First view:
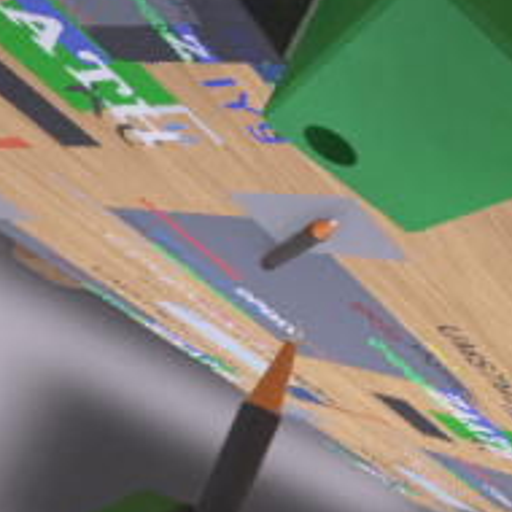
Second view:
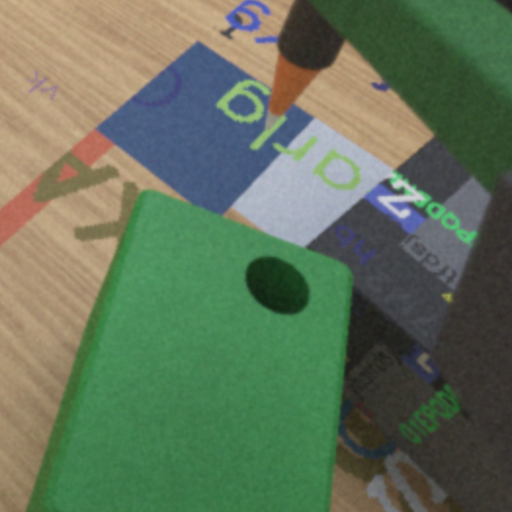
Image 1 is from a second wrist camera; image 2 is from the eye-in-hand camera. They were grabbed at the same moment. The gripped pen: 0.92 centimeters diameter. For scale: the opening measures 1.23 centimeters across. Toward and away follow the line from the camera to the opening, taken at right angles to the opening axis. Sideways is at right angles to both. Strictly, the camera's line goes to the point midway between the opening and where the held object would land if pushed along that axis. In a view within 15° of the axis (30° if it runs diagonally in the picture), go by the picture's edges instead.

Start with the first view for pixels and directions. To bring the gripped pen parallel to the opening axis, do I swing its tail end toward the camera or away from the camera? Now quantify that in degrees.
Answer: away, 1 deg
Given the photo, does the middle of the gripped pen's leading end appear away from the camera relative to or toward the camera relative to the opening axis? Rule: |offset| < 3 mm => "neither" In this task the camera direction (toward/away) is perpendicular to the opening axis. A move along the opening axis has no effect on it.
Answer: away
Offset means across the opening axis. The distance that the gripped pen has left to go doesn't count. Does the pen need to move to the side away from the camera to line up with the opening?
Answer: No
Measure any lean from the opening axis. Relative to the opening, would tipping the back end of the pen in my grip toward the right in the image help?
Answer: No
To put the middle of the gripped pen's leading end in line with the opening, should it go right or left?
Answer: left
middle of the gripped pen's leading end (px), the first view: [301, 322]
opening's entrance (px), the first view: [330, 146]
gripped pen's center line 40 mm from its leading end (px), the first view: [226, 489]
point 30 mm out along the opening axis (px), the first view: [266, 271]
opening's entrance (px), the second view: [277, 284]
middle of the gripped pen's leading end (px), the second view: [267, 127]
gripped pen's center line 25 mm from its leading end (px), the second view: [313, 34]
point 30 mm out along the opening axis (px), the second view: [336, 199]
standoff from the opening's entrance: 33.0 mm
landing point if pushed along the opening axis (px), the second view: [214, 225]
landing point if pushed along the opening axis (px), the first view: [365, 194]
